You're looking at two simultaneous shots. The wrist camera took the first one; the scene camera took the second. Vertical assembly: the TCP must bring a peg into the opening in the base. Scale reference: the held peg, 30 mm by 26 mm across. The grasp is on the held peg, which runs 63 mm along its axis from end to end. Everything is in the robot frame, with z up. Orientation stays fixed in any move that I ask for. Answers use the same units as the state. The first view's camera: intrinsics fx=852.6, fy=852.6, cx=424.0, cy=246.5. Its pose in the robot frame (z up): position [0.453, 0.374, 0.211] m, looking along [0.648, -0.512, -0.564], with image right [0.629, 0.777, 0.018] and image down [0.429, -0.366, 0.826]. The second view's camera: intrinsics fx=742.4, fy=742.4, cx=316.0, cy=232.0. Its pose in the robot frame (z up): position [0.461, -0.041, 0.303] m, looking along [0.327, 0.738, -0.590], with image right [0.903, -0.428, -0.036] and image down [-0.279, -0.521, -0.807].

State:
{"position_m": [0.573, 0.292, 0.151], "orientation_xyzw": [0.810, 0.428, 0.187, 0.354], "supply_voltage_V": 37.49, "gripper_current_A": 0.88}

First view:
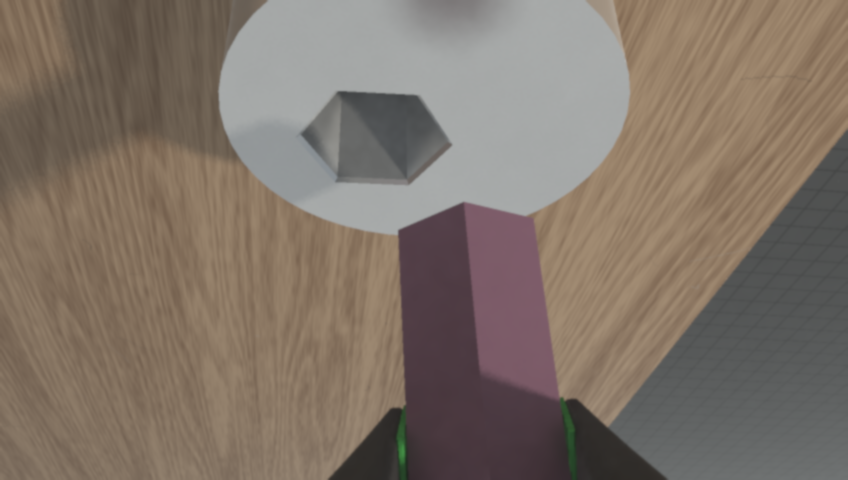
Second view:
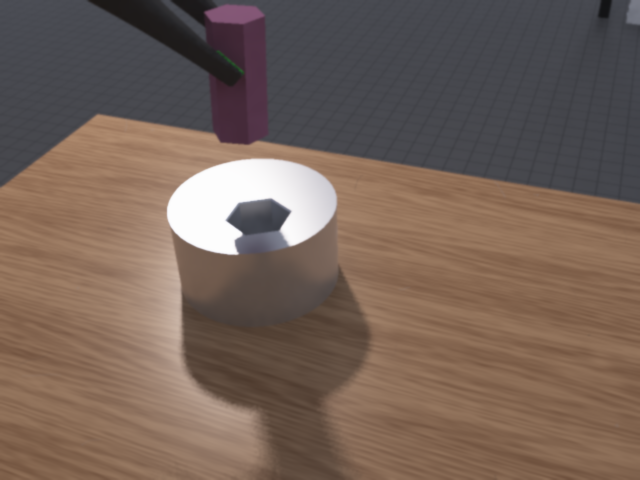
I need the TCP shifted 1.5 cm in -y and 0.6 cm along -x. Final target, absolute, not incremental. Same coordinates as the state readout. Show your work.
Now at [0.573, 0.292, 0.151]
Move by [-0.006, -0.015, 0.000]
x: 0.573 - 0.006 = 0.567
y: 0.292 - 0.015 = 0.277
z: 0.151 + 0.000 = 0.151
Final answer: [0.567, 0.277, 0.151]
